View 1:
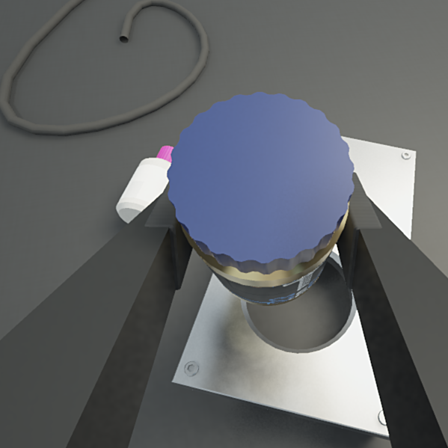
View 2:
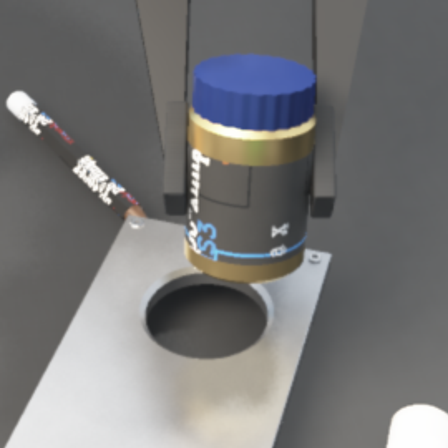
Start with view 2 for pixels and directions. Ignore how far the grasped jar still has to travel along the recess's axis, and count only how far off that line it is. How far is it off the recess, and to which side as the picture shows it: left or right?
13 mm to the right
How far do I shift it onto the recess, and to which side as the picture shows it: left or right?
13 mm to the left
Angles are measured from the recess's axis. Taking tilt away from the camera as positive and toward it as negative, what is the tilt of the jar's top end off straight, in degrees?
+14°
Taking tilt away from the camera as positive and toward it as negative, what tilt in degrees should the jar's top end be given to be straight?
-14°
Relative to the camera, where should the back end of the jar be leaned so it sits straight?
Toward the camera
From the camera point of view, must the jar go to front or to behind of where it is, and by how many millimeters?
To behind, 5 mm
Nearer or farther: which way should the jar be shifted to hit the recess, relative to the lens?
Farther
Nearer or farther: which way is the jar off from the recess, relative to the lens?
Nearer
